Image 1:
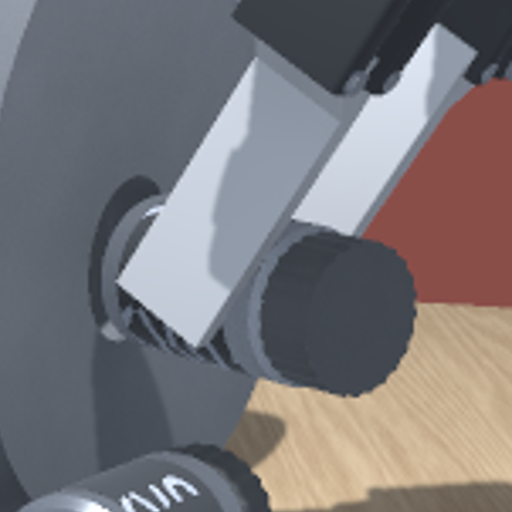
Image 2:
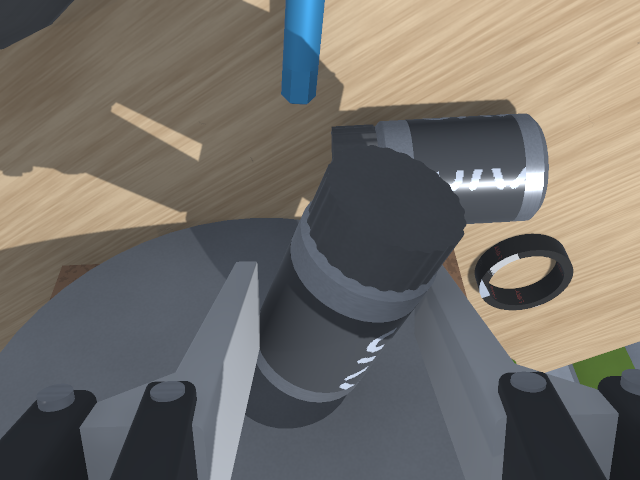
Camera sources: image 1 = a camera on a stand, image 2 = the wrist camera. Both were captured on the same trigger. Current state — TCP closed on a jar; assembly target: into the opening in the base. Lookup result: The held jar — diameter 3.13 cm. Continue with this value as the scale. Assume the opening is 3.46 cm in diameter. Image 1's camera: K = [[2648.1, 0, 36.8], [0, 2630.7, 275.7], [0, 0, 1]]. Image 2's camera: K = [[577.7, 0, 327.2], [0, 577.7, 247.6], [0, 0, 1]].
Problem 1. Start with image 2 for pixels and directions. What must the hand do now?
Tilt the jar's rear end 20° to the left and 3° further from the camera, pivoting on its leading end. Shift the jar 5.0 mm to the left. Then guide it straight in.
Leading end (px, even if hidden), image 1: [153, 268]
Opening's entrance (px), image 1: [130, 258]
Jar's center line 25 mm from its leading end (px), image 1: [239, 289]
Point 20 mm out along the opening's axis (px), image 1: [217, 273]
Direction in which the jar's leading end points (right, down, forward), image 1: [-0.63, -0.17, 0.76]
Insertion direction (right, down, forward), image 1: [-0.86, -0.15, 0.49]
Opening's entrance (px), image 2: [289, 369]
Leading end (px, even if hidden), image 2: [306, 351]
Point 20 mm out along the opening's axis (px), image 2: [284, 326]
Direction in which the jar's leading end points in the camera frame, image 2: [-0.33, 0.65, 0.68]
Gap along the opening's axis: 8.1 mm
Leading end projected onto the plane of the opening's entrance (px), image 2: [308, 367]
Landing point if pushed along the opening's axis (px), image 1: [118, 262]
